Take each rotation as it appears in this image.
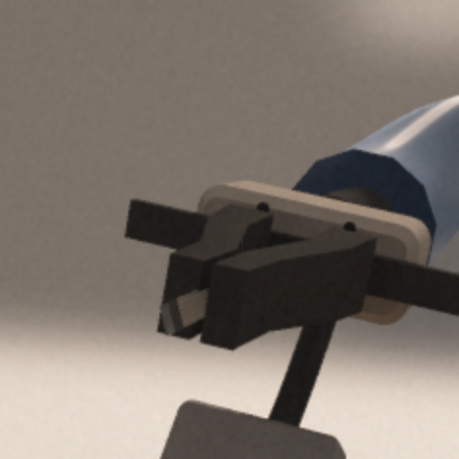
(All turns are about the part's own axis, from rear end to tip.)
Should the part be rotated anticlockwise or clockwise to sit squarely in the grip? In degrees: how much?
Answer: 25° clockwise
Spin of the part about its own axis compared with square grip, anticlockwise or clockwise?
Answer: Anticlockwise
